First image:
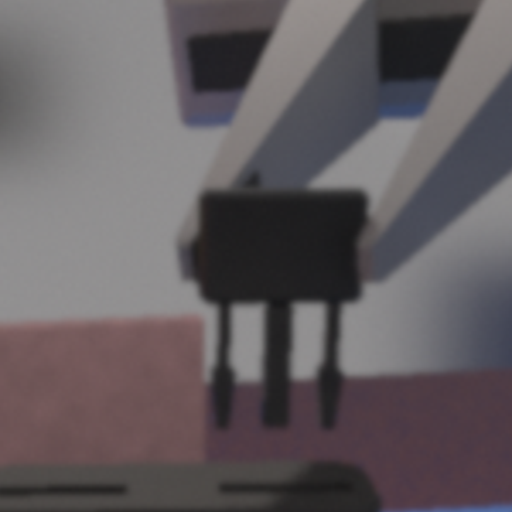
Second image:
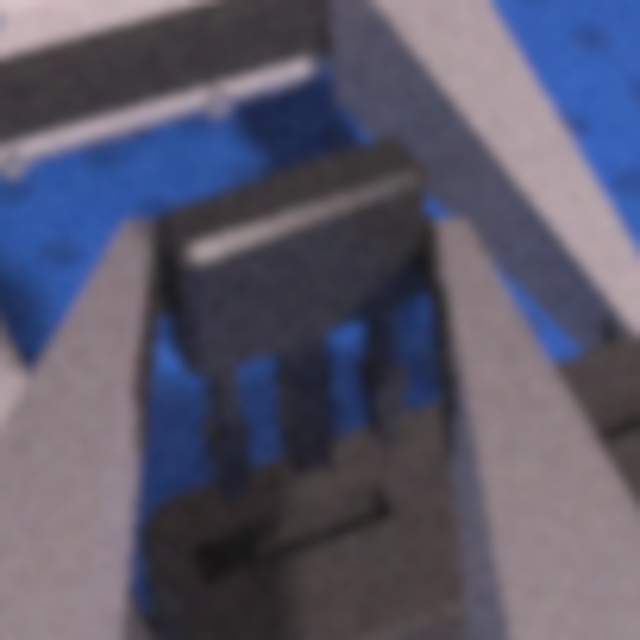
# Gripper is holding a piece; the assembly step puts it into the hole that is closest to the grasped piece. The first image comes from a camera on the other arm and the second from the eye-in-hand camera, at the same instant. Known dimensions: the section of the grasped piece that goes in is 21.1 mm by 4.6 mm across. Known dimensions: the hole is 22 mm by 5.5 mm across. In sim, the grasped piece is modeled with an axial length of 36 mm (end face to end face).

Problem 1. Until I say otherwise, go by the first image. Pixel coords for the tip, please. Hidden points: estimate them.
[274, 425]

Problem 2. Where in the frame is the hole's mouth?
[285, 487]

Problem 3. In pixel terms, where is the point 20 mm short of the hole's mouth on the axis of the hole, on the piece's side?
[288, 366]

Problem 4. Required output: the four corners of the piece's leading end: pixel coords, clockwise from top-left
[214, 422], [330, 421], [335, 429], [216, 430]

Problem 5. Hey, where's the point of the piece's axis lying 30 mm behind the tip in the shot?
[282, 231]

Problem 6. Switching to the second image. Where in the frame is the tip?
[307, 459]

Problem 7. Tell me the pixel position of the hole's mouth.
[292, 531]

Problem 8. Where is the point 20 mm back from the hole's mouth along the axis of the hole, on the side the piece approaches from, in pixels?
[286, 400]

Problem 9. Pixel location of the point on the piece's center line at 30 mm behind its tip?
[293, 240]

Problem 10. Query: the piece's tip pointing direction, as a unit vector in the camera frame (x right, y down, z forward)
[0.04, 0.72, 0.69]

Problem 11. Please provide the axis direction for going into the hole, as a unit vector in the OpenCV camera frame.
[0.03, 0.72, 0.69]

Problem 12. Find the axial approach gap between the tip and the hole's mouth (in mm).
10.4 mm

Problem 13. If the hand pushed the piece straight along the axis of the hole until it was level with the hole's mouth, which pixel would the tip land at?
[310, 525]

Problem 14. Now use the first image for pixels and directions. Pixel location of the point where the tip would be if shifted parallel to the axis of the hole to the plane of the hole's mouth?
[272, 487]

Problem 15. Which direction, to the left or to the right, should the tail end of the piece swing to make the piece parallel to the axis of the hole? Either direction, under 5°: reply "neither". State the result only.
neither

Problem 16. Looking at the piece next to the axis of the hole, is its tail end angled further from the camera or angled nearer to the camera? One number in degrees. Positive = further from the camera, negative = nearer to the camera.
-0.6

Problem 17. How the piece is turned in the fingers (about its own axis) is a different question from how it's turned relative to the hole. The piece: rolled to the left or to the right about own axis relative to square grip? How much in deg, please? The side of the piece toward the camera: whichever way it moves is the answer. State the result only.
right, 25.1°

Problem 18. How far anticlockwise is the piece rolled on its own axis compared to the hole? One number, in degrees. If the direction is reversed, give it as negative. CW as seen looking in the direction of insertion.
1.6

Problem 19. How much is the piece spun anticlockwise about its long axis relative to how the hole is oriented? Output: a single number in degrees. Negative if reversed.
1.6
